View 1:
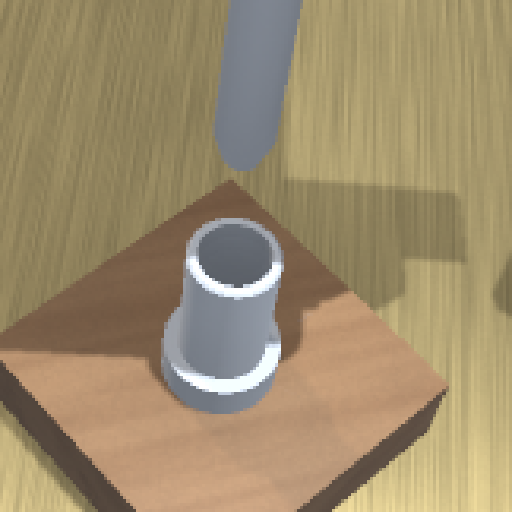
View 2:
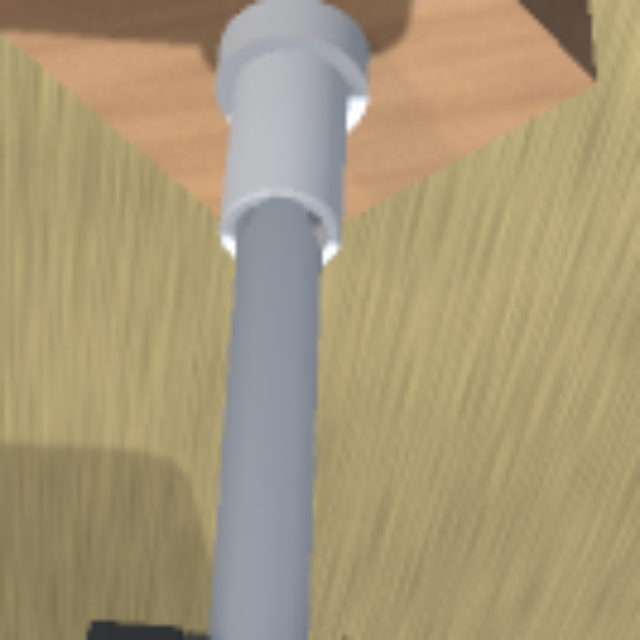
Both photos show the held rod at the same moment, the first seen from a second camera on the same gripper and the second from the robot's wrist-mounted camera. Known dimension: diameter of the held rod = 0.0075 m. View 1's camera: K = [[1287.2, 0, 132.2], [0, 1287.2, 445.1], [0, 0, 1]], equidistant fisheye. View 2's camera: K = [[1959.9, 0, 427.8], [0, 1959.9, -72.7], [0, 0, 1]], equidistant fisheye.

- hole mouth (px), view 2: [280, 235]
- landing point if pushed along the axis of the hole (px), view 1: [236, 189]
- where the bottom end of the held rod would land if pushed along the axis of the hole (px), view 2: [285, 162]
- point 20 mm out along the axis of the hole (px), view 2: [268, 400]
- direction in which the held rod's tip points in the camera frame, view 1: [-0.03, 0.43, 0.90]
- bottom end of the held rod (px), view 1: [241, 155]
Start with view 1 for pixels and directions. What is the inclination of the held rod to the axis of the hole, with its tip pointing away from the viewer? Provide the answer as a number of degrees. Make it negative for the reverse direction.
1
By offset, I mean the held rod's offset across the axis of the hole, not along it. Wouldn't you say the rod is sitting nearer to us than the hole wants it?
No
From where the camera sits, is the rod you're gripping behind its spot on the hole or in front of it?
Behind
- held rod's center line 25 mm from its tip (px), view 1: [264, 9]
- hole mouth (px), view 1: [235, 255]
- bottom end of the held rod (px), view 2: [281, 215]
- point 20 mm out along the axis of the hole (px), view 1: [250, 149]
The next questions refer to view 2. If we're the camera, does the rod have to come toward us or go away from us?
away from us
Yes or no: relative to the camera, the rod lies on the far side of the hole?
No
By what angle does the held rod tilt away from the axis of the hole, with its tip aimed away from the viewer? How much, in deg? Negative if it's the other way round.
-1
